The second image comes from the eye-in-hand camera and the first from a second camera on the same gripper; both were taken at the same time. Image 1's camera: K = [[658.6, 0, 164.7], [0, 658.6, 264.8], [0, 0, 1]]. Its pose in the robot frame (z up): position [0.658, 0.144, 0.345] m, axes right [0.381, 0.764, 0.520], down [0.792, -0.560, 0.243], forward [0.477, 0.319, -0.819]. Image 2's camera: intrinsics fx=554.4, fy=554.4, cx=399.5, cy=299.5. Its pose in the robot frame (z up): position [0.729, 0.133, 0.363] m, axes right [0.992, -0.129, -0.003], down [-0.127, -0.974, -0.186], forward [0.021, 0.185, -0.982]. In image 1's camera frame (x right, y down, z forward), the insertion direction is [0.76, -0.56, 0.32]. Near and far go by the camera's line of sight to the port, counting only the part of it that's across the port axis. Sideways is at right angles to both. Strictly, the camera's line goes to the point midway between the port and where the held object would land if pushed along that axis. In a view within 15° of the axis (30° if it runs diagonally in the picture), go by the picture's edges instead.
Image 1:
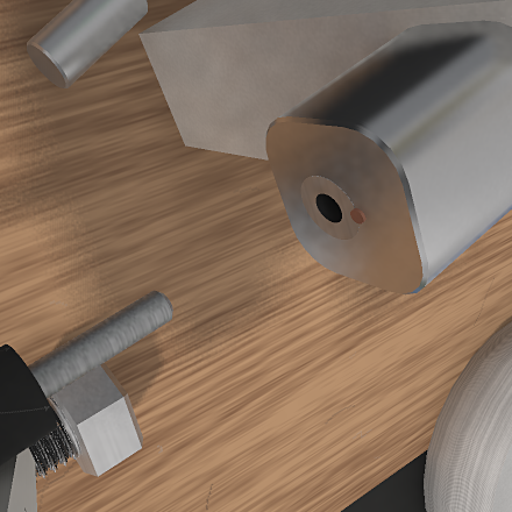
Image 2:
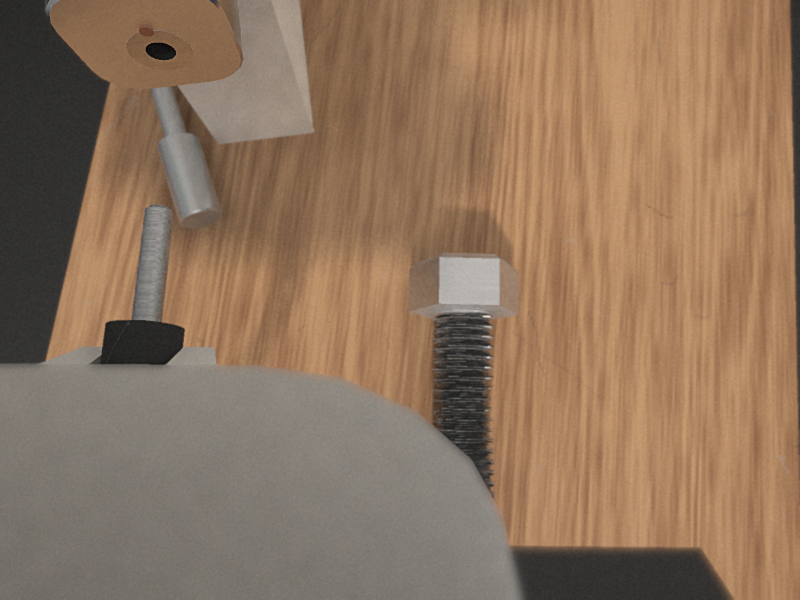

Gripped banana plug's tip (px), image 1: (165, 303)
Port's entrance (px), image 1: (329, 208)
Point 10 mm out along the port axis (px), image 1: (272, 251)
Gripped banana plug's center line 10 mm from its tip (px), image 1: (93, 347)
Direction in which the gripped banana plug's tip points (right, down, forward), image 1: [0.78, -0.46, 0.42]
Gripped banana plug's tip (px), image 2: (159, 208)
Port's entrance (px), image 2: (160, 51)
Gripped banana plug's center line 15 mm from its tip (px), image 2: (148, 306)
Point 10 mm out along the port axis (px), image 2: (164, 110)
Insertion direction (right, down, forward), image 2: [-0.13, -0.97, 0.19]
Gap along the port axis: 24.6 mm
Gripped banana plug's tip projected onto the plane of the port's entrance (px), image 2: (152, 60)
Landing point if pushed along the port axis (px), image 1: (313, 191)
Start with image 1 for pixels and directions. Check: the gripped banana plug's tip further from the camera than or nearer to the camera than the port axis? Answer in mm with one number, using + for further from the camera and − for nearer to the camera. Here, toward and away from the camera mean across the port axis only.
0.4
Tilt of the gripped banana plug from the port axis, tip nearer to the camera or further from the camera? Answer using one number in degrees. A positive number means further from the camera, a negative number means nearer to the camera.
7
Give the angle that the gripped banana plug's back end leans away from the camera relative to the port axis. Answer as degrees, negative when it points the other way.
-7
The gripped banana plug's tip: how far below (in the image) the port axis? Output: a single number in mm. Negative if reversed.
-2.9
